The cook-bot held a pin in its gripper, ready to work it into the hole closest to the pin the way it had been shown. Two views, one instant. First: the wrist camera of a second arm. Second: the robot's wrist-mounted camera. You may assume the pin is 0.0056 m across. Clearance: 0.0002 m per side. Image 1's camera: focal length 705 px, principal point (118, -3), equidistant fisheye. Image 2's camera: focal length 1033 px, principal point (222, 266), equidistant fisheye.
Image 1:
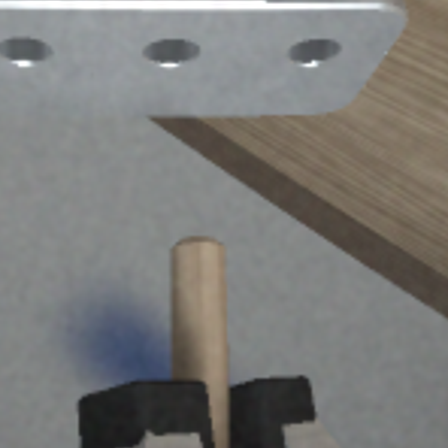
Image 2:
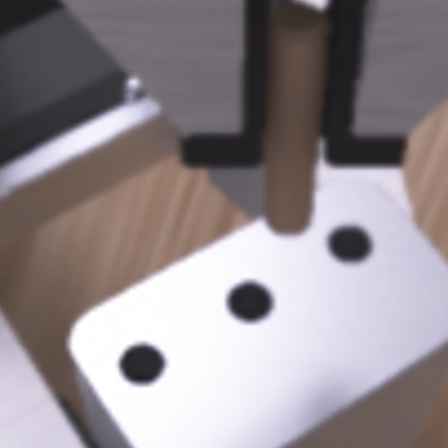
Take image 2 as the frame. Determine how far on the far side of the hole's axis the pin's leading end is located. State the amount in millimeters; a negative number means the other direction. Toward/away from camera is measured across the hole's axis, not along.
-0.6
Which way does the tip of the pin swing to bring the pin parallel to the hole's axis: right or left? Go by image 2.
left
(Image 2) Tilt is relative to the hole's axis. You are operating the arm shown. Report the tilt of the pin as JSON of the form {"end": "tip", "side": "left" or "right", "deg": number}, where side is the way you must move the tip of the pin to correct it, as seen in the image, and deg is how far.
{"end": "tip", "side": "left", "deg": 2}
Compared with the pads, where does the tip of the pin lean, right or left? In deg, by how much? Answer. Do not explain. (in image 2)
right, 1°
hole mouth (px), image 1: (171, 53)
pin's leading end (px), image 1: (197, 240)
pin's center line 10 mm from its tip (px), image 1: (199, 335)
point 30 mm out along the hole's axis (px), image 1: (179, 330)
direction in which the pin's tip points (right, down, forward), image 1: [0.02, -0.83, 0.56]
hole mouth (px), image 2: (249, 301)
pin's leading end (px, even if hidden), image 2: (288, 222)
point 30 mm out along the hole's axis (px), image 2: (260, 164)
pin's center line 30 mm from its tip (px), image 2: (297, 31)
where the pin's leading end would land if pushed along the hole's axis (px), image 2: (276, 308)
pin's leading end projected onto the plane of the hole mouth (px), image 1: (189, 64)
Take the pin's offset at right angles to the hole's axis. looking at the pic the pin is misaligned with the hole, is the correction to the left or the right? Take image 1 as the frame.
to the left
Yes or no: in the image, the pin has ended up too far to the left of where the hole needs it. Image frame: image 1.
No
